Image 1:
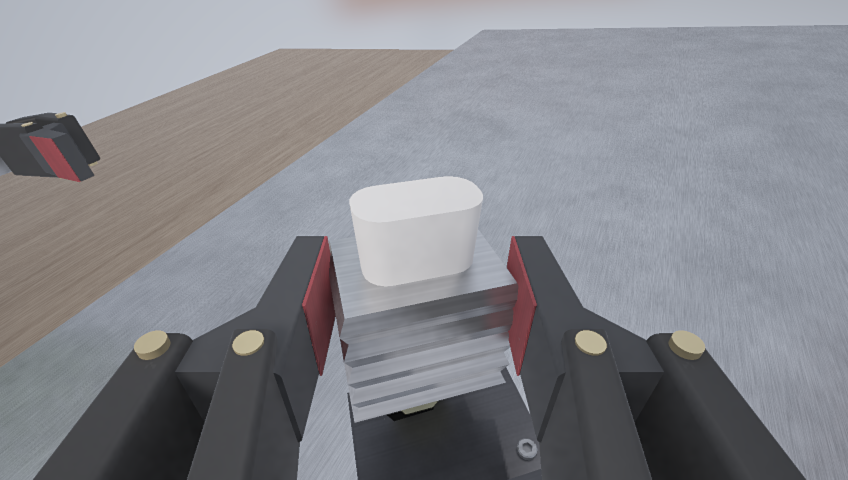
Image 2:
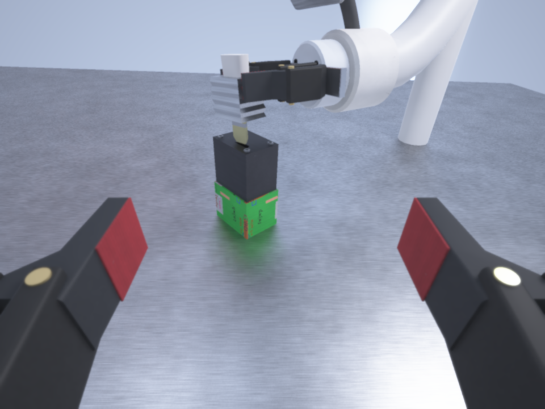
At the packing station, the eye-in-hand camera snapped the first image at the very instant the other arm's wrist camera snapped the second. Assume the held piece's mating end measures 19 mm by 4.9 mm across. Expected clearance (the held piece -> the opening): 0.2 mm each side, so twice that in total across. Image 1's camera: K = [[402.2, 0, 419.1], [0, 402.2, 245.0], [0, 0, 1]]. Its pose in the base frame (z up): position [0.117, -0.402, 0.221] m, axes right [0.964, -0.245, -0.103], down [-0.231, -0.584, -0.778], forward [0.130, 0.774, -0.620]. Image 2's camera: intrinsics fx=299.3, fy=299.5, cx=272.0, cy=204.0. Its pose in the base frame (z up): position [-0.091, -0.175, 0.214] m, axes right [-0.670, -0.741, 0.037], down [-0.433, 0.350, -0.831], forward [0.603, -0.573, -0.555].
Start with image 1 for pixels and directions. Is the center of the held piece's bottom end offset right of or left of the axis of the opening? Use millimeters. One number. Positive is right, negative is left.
2

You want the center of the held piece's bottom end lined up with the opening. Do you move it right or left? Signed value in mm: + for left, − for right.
2

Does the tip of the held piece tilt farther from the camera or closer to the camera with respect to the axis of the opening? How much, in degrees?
1 degree closer

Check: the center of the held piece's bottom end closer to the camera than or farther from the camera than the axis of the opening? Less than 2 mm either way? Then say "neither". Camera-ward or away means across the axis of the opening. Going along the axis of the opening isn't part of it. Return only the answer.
neither

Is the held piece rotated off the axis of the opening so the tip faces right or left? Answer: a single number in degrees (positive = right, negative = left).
-6

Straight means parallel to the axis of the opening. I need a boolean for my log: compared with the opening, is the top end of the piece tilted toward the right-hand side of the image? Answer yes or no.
yes
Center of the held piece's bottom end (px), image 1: (417, 405)
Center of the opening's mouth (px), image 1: (411, 407)
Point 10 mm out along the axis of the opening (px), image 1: (407, 390)
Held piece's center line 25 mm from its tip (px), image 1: (417, 353)
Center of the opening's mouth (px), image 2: (243, 144)
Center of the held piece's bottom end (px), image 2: (242, 142)
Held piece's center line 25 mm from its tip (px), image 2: (239, 115)
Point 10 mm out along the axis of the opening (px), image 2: (242, 134)
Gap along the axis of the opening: 1 mm
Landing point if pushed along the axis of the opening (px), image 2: (242, 143)
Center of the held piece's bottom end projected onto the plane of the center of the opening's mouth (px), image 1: (418, 408)

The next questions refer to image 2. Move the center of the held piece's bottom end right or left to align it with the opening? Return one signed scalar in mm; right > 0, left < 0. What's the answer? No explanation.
1

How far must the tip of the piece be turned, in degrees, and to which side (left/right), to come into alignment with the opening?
4 degrees, left

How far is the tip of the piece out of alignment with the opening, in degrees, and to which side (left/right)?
4 degrees, right
